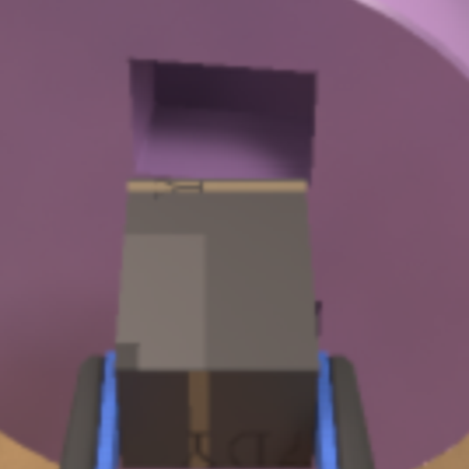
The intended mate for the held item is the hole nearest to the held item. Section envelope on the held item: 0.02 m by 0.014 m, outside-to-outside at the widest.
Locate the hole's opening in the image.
x=222, y=124

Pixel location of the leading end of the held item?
x=216, y=227

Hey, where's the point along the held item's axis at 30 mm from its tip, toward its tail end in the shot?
x=216, y=403

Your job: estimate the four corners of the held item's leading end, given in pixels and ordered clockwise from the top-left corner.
x=128, y=176, x=305, y=176, x=300, y=274, x=133, y=274

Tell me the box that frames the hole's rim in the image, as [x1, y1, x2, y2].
[128, 58, 317, 187]

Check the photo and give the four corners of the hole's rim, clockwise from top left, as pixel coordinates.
x=128, y=58, x=317, y=72, x=311, y=187, x=134, y=172

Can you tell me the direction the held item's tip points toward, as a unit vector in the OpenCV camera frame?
[0.00, -0.69, 0.72]

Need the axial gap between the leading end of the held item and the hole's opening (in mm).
18 mm

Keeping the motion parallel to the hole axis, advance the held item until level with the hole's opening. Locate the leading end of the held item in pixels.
x=237, y=138

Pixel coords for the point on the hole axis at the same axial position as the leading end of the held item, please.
x=201, y=212

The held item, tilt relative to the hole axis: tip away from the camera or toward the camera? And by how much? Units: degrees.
away, 3°

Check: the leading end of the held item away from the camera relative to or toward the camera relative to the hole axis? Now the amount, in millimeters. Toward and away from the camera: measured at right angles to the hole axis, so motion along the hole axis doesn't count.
away, 2 mm

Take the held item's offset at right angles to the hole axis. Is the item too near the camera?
No

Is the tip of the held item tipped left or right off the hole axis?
left

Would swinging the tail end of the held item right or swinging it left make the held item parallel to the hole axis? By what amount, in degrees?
left, 8°
